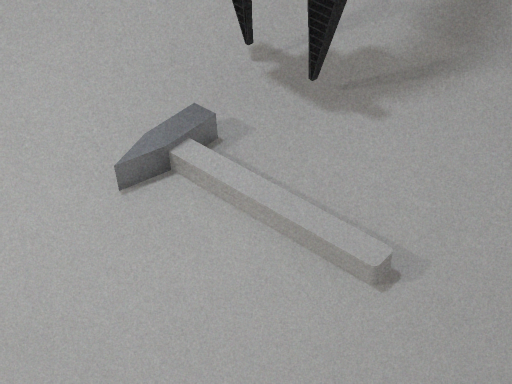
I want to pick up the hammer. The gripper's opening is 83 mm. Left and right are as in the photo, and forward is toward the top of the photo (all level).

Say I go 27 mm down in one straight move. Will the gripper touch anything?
Yes.
